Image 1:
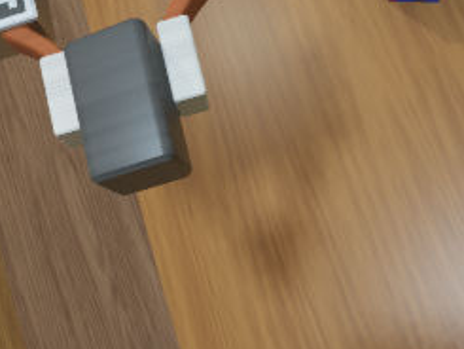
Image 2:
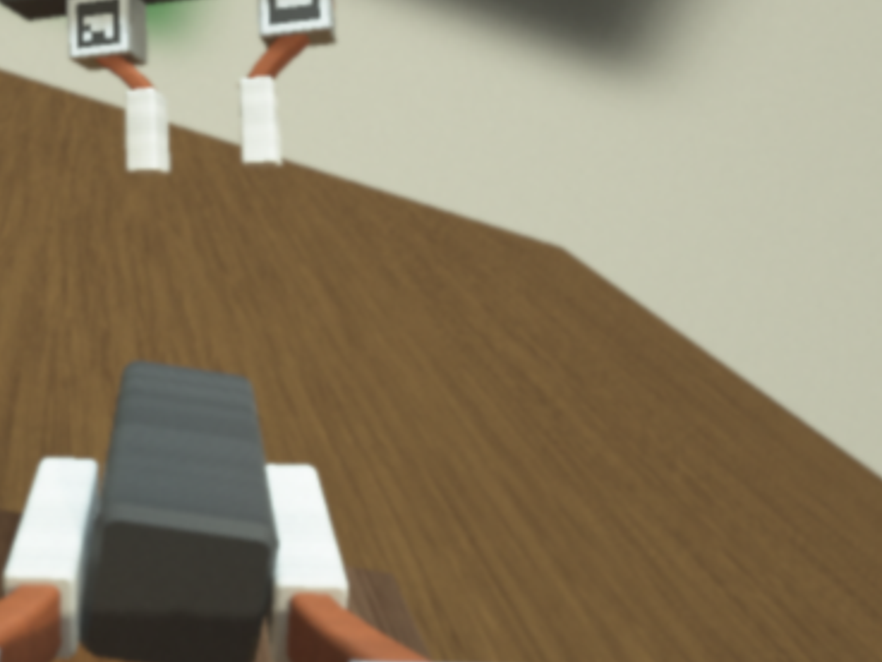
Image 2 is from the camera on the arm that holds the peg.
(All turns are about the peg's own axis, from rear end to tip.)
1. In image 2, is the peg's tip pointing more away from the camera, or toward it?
away

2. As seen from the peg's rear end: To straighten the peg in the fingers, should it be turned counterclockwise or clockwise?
counterclockwise
